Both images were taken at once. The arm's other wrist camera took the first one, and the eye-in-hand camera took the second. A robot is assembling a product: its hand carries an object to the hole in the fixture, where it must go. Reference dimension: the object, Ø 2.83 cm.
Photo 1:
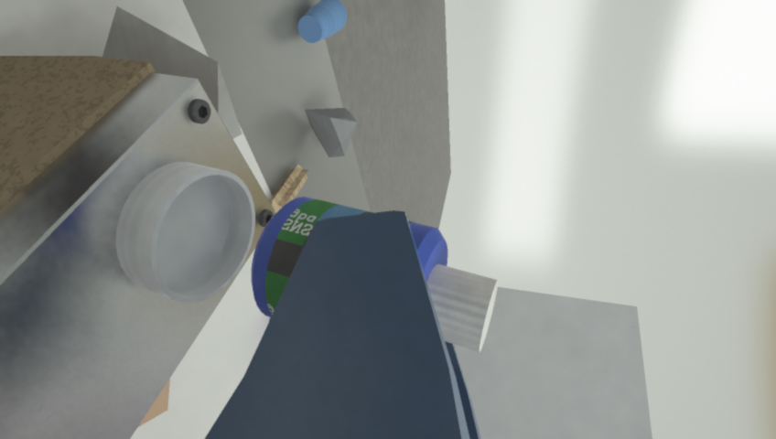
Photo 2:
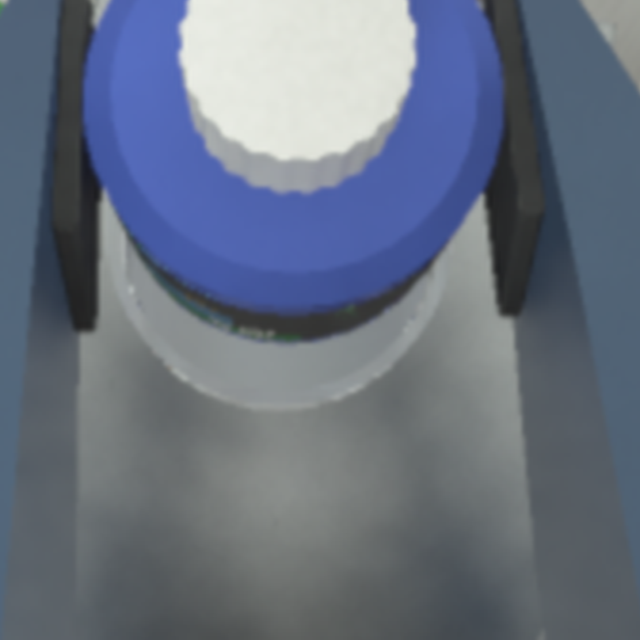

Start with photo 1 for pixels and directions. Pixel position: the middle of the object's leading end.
[286, 255]

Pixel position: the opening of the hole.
[210, 236]

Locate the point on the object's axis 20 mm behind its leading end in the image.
[363, 278]

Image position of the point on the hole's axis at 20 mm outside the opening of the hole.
[277, 256]

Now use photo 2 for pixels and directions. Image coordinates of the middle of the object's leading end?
[286, 176]

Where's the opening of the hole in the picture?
[280, 225]

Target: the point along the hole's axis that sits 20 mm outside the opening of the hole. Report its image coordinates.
[282, 191]

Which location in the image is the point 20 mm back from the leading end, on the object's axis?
[290, 130]

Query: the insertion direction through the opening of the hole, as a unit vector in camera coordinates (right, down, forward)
[-0.02, 0.30, 0.95]

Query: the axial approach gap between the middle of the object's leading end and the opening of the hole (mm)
21.7

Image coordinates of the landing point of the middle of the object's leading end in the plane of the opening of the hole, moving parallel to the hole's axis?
[284, 214]

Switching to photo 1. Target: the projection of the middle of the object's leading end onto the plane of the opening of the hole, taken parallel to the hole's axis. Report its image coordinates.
[213, 233]

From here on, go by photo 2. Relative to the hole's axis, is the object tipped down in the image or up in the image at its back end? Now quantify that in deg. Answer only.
0 degrees

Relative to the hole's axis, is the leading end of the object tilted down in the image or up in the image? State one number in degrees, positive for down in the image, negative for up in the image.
0

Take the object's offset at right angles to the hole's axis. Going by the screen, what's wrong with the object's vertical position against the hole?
It's high

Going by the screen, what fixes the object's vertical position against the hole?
Bring it lower
